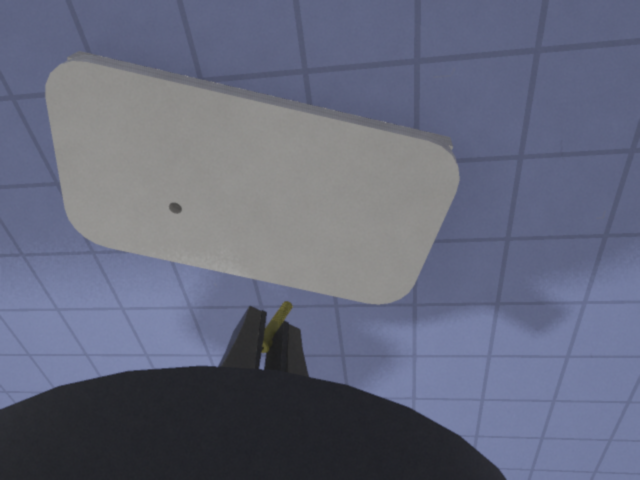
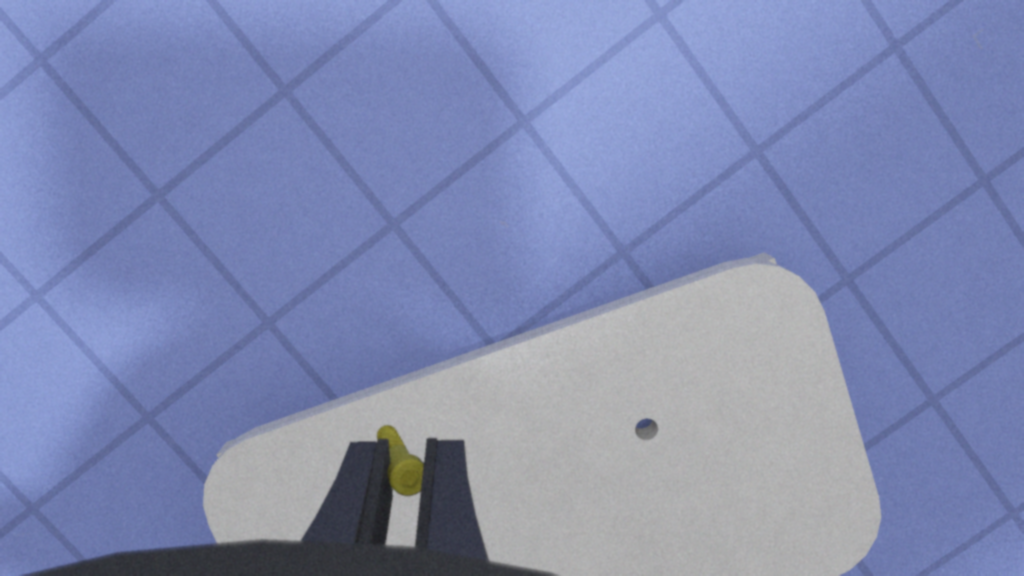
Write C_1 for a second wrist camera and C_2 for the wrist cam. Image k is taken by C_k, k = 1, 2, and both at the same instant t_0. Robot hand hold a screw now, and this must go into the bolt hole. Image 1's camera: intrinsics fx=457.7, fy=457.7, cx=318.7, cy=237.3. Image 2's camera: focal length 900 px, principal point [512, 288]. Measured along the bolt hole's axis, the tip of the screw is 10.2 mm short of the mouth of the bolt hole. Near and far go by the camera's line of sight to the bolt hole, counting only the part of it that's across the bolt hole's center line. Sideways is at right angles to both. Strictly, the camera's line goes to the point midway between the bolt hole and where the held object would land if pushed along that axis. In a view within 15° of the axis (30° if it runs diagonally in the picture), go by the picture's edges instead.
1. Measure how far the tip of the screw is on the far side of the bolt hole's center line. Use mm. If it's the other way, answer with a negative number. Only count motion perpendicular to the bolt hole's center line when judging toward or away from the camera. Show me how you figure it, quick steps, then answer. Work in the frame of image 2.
Image 2: tip at [386, 434], bolt hole at [646, 429]
Image 1: tip at [287, 305], bolt hole at [175, 208]
Let g be the gap along the axis, d the offset away from image 2's camera, and s the offset to the right in image 2
s ≈ -37.2 mm
In image 2 it looks -13.5 mm out along the axis: 0.39 g + 0.86 d + 0.32 s = -13.5
In image 1 it looks 6.9 mm out along the axis: 0.64 g - 0.75 d + 0.12 s = 6.9
Solving: g = 10.2 mm, d = -6.5 mm
Answer: -6.5
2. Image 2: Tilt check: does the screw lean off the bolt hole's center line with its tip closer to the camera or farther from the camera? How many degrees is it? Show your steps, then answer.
If it were straight, the screw would be seen about 22° from end-on
It's seen about 21° from end-on
Its rear end leans 22 - 21 = 1° closer to the camera, so its tip points farther from the camera
Answer: farther, 1 degree
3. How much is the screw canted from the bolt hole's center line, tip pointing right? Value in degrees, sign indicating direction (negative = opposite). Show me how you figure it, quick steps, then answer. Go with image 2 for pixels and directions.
Tip at [386, 434]
10 mm back along its center line: [399, 459]
If it were straight, that would be at [377, 463]
The difference has a component of 22.2 px right
At about 7.91 px/mm, that's 22.2 / 7.91 = 2.8 mm
Its rear end leans asin(2.8 / 10) = 16° that way, so its tip points left
Answer: -16
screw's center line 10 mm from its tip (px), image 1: [271, 328]
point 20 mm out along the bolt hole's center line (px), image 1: [144, 256]
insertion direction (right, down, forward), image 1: [0.10, -0.60, 0.79]
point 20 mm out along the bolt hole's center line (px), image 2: [672, 485]
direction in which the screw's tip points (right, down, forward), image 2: [-0.30, -0.16, 0.94]
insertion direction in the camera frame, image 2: [-0.02, -0.21, 0.98]
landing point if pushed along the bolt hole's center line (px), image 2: [394, 409]
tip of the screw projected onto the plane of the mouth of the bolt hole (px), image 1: [293, 279]
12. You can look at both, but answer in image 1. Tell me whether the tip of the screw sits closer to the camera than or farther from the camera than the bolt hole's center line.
farther
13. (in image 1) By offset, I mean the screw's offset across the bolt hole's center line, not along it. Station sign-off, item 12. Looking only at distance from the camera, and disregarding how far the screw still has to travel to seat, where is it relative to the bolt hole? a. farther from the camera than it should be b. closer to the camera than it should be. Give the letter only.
a
